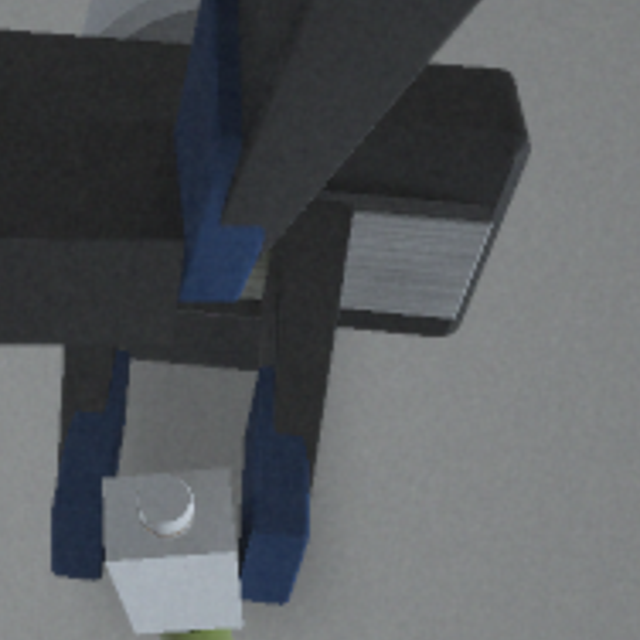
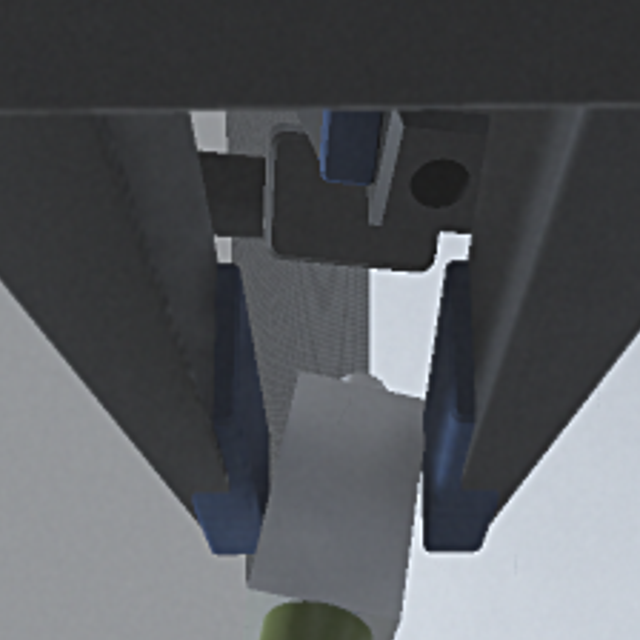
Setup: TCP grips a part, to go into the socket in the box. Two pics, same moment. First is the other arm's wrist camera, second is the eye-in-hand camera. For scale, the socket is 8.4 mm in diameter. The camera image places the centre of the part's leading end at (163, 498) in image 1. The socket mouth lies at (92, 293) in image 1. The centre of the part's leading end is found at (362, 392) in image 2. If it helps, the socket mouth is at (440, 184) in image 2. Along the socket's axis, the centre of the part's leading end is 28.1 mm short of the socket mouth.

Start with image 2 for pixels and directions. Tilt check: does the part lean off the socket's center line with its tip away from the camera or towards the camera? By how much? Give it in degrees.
away, 15°
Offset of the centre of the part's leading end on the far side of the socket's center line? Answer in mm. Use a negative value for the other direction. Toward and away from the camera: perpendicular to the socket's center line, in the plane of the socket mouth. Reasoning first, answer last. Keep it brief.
Tip at (362, 392), socket at (440, 184)
Gap along the axis ≈ 28.1 mm
Pushed straight in, it lands at (359, 224)
Its miss has a component of 33.7 px away from the camera
Scale that way ≈ 5.52 px/mm
Offset = 33.7 / 5.52 = 6.1 mm
Answer: +6.1
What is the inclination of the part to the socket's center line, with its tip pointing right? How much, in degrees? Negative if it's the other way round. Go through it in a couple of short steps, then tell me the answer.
Tip at (362, 392)
30 mm back along its center line: (330, 562)
If it were straight, that would be at (366, 594)
The difference has a component of 30.2 px left
At about 7.79 px/mm, that's 30.2 / 7.79 = 3.9 mm
Its tail end leans asin(3.9 / 30) = 7° that way, so its tip points right
Answer: +7
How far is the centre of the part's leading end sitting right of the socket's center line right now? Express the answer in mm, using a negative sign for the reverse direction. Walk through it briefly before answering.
Tip at (362, 392), socket at (440, 184)
Gap along the axis ≈ 28.1 mm
Pushed straight in, it lands at (359, 224)
Its miss has a component of 81.6 px left
Scale that way ≈ 6.97 px/mm
Offset = 81.6 / 6.97 = 11.7 mm
Answer: -11.7
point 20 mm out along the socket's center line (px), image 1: (88, 408)
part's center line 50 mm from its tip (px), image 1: (190, 611)
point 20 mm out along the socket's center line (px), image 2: (445, 307)
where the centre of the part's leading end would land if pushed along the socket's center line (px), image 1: (184, 346)
